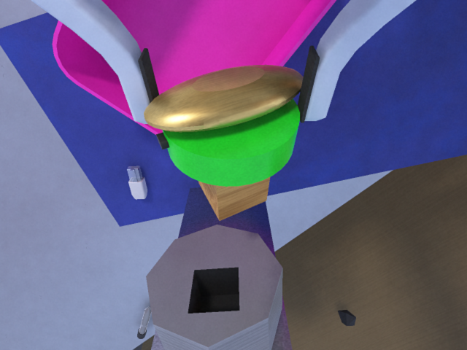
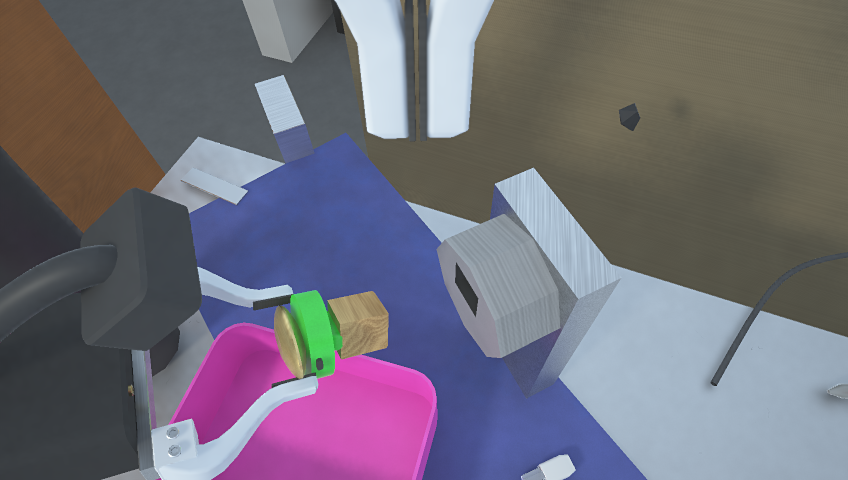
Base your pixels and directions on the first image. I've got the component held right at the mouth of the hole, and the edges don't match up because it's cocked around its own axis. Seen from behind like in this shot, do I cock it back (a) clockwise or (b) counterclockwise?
a
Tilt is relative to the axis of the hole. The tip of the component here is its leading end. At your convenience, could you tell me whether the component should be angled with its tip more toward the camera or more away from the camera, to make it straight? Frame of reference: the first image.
Toward
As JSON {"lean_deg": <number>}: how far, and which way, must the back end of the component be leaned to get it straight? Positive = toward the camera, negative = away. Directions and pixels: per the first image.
{"lean_deg": -17}
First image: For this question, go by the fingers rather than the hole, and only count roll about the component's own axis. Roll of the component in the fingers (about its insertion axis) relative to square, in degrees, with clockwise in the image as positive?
-26°
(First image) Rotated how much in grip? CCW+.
+26°
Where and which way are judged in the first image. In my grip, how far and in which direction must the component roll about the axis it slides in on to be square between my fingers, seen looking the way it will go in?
26° clockwise
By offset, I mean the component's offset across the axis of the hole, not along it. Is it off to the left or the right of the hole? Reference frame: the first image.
right
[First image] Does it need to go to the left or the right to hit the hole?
left
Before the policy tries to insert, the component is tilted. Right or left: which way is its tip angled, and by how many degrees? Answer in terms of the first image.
Left, 2 degrees
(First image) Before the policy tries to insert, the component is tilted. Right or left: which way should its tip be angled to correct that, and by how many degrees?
Right, 2 degrees
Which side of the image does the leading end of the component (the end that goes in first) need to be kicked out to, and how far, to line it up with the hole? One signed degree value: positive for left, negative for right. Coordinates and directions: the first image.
-2°
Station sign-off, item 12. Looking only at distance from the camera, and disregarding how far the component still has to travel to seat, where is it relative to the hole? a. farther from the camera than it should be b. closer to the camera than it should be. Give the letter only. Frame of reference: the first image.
a
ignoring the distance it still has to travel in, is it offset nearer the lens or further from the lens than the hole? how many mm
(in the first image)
further from the lens, 15.4 mm
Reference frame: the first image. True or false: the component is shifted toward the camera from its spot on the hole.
False
